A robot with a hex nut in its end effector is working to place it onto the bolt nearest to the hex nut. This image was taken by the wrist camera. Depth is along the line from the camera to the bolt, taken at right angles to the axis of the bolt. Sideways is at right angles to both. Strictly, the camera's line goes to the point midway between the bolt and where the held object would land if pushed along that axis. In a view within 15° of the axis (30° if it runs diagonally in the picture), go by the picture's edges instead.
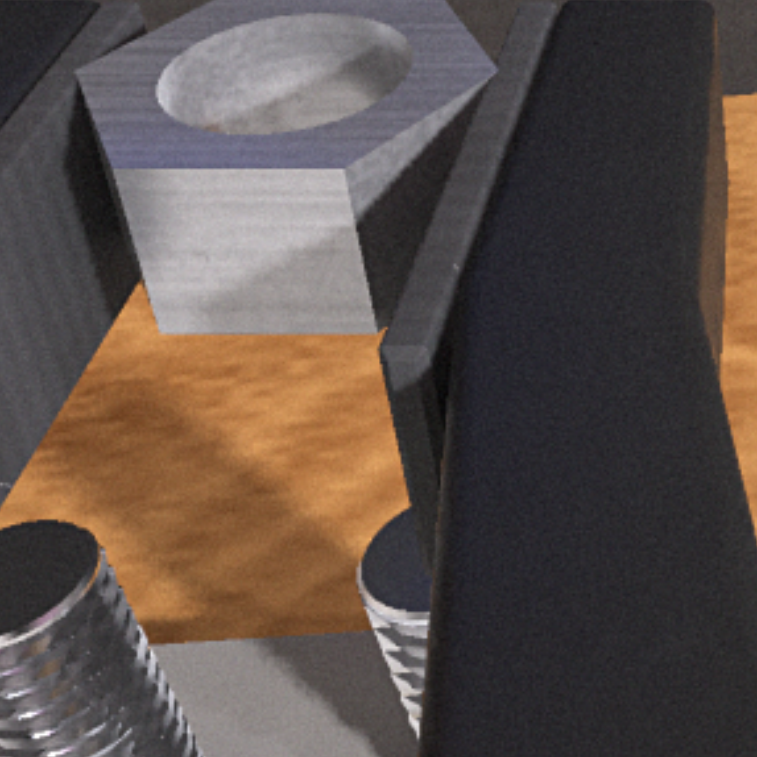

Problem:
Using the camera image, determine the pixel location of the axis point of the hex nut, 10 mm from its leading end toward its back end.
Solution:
[287, 74]
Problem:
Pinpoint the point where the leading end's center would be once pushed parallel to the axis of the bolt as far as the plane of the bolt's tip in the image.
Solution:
[436, 553]
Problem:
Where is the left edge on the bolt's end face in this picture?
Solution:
[357, 582]
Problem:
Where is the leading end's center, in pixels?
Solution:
[322, 231]
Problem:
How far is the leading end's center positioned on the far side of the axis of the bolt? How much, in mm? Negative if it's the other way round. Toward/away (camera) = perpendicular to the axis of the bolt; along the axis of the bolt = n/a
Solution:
-0.1
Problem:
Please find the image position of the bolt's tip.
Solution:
[448, 548]
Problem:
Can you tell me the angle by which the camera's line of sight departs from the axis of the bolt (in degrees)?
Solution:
50
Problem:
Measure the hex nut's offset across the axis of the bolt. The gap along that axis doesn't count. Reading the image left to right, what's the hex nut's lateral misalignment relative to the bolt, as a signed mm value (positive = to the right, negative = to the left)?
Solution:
-0.7 mm
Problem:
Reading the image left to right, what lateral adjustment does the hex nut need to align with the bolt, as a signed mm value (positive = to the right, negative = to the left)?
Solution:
+0.7 mm
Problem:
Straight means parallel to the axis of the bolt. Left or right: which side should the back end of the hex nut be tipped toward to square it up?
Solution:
Left
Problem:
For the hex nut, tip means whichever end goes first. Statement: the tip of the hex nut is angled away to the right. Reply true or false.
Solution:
false
